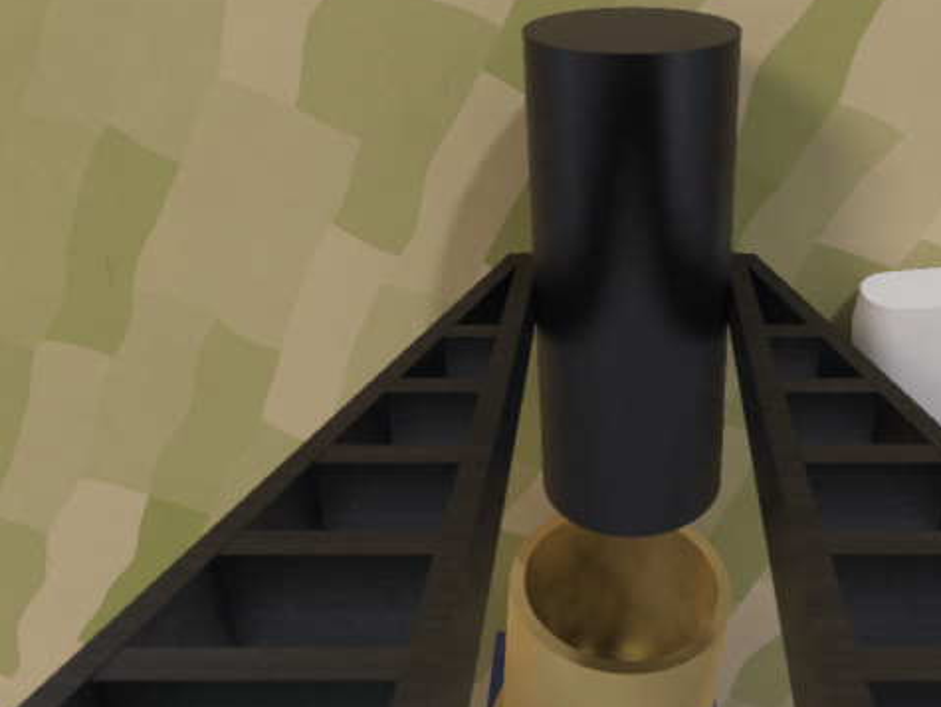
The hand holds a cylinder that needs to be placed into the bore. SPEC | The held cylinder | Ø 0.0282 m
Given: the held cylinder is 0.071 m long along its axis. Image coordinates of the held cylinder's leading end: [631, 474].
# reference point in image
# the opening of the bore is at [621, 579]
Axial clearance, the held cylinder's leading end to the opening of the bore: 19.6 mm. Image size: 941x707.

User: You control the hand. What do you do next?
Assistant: Tilt the cylinder's back end 6° right, pivoting on its leading end. Move the cylinder 2.4 mm towards the camera. Then slide it straight in.
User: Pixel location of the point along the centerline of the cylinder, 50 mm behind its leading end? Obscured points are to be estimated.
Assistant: [631, 179]
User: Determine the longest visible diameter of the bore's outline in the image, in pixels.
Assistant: 194 px
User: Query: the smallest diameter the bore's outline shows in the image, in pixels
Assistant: 147 px
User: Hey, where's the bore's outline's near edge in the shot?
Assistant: [612, 660]
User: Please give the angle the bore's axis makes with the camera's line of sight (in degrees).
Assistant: 45°
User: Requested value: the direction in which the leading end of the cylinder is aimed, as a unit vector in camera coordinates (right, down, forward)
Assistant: [0.00, 0.92, 0.39]
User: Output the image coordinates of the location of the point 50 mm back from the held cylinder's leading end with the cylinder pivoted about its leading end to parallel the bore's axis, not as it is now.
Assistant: [666, 181]
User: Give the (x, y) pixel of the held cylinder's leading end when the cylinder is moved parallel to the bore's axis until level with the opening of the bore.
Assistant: [620, 568]
